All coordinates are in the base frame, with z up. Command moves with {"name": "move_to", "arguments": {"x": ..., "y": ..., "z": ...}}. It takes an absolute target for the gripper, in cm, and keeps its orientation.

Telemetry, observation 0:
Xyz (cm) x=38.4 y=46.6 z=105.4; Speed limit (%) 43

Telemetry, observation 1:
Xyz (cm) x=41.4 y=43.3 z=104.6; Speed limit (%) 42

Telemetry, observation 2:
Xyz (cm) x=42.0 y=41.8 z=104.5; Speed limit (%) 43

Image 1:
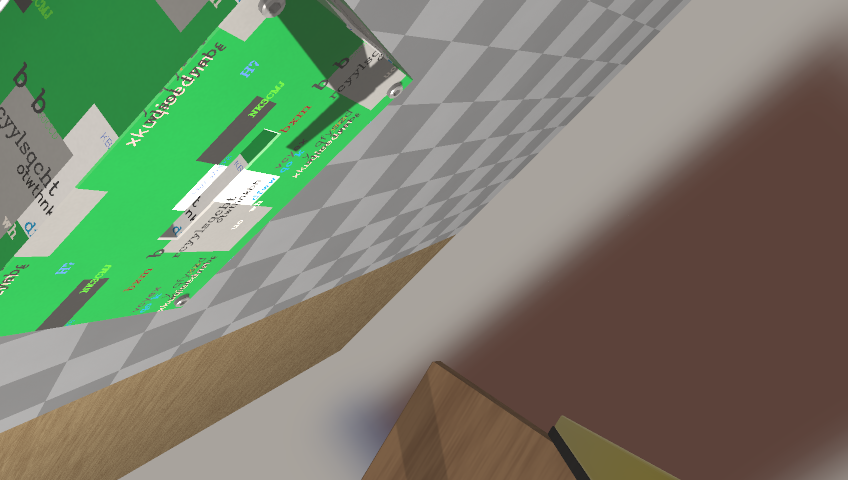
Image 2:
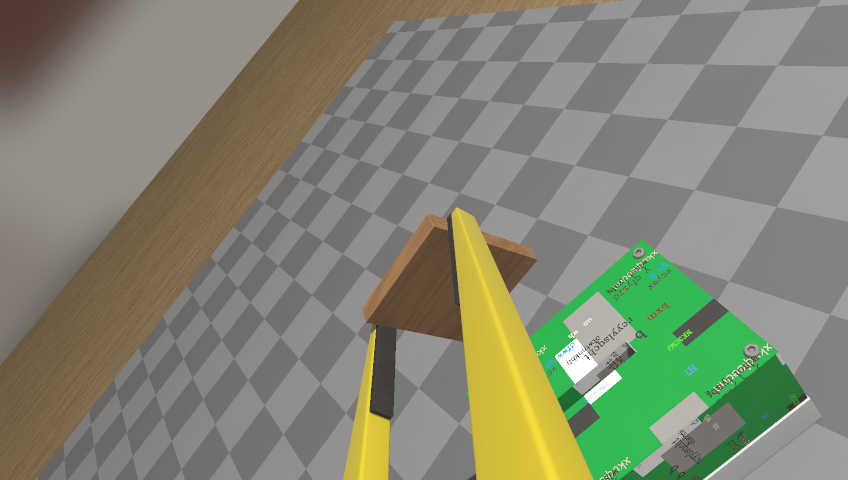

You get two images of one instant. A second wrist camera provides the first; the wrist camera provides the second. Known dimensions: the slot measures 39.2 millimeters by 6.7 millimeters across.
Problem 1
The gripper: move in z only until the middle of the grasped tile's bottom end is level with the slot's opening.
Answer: {"name": "move_to", "arguments": {"x": 42.0, "y": 41.8, "z": 97.2}}

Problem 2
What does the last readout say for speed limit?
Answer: 43%

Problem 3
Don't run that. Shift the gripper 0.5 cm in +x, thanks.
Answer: {"name": "move_to", "arguments": {"x": 42.5, "y": 41.8, "z": 104.5}}

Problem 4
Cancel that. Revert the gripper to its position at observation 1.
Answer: {"name": "move_to", "arguments": {"x": 41.4, "y": 43.3, "z": 104.6}}
